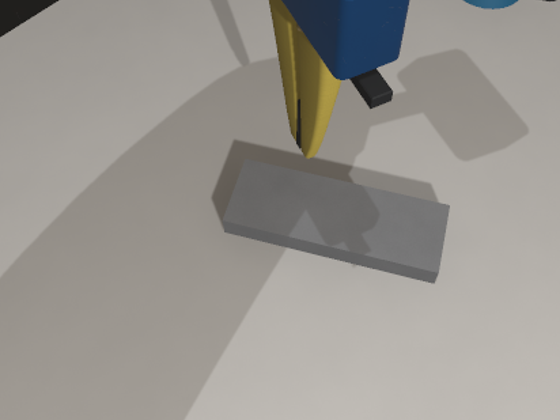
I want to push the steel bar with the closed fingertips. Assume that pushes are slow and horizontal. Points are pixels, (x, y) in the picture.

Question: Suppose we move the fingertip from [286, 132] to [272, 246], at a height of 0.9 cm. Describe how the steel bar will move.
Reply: It slides, and turns counterclockwise by about 45° (seen from above).
